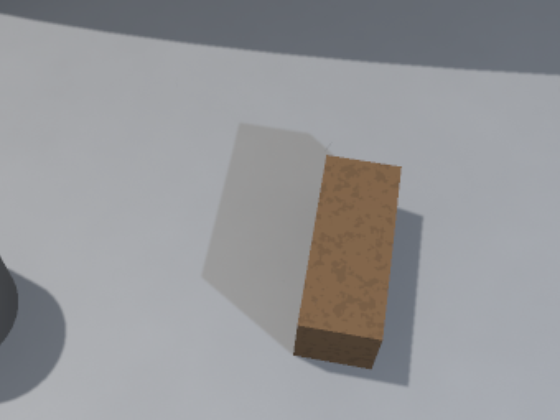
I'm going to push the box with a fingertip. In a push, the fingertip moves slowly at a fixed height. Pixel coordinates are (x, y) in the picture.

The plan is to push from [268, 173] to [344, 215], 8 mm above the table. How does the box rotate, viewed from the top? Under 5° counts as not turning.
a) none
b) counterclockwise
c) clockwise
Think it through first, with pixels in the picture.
In the picture, it goes mostly right.
The center of mass is at [348, 259]. Projected to the push's height, it's at [346, 267].
The push's line passes above the center of mass.
Pushing right, above the center of mass, turns it clockwise.
Answer: c
